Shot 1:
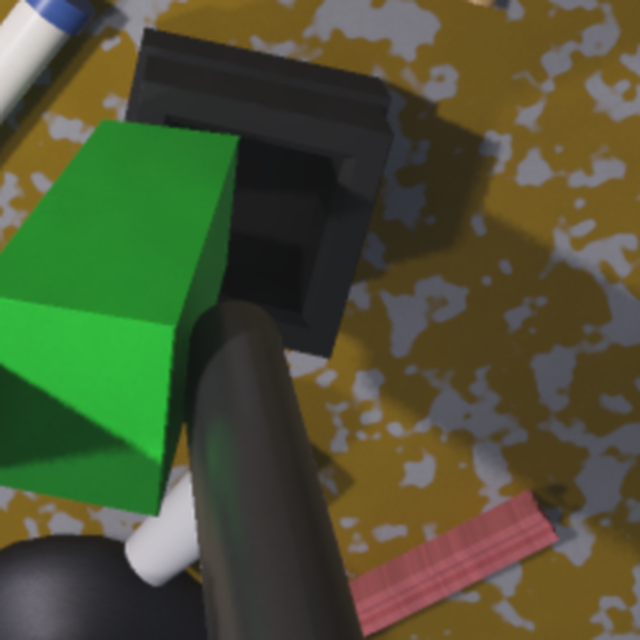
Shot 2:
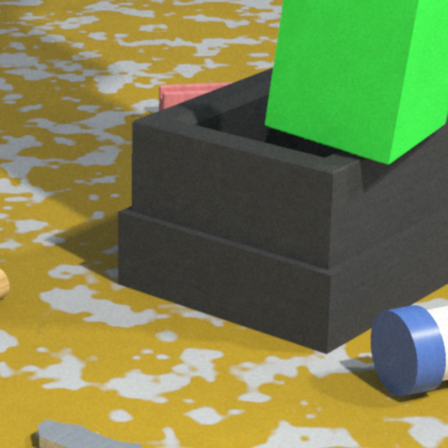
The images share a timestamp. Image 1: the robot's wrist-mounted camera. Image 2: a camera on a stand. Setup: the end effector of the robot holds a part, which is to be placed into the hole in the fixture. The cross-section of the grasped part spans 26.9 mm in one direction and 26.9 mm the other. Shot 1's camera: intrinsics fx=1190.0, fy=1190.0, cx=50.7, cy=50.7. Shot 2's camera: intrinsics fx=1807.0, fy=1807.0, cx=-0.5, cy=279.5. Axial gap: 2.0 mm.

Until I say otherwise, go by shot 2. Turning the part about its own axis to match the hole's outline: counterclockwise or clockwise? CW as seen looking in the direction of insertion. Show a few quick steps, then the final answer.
Across its tip, its midline runs from [295, 107] to [417, 144]
Matched to the hole, that would run from [300, 104] to [413, 147]
So it's rolled about 8° counterclockwise
Final answer: Clockwise

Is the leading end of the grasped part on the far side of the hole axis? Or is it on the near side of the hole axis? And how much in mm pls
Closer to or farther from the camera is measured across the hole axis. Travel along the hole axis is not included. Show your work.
Shot 2: tip at [355, 125], hole at [299, 115]
Shot 1: tip at [164, 191], hole at [238, 223]
Let g be the gap along the axis, d the offset away from shot 2's camera, and s the offset to the right in shot 2
s ≈ 11.3 mm
In shot 2 it looks -1.8 mm out along the axis: 0.95 g + 0.31 d = -1.8
In shot 1 it looks -6.9 mm out along the axis: 0.37 g + 0.89 d + 0.25 s = -6.9
Solving: g = 1.9 mm, d = -11.7 mm
Final answer: 11.7 mm to the near side

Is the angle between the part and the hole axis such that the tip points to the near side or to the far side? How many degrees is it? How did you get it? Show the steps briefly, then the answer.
If it were straight, the part would be seen about 72° from end-on
It's seen about 68° from end-on
Its tail end leans 72 - 68 = 4° to the near side, so its tip points to the far side
Final answer: 4° to the far side

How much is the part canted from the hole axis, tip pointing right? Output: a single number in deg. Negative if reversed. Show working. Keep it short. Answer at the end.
Tip at [355, 125]
20 mm back along its center line: [371, 31]
If it were straight, that would be at [361, 28]
The difference has a component of 10.5 px right
At about 5.2 px/mm, that's 10.5 / 5.2 = 2.0 mm
Its tail end leans asin(2.0 / 20) = 6° that way, so its tip points left
Final answer: -6
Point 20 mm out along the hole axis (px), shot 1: [242, 264]
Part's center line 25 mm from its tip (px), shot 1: [143, 236]
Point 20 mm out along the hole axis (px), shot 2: [304, 21]
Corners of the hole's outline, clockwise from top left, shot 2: [184, 118], [280, 81], [414, 111], [322, 153]
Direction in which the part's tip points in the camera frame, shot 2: [-0.06, 0.88, 0.47]
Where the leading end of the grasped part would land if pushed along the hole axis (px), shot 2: [355, 135]
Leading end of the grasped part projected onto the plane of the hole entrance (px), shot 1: [164, 188]

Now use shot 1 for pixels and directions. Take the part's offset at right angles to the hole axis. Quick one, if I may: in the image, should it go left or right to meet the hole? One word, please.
right

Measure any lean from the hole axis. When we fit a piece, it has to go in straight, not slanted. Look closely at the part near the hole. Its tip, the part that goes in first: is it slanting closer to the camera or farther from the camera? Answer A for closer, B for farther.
B

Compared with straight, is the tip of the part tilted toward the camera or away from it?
The tip is tilted 2° away from the camera.

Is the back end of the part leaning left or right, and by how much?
Left, 7°

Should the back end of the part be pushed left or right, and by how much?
Right, 7°
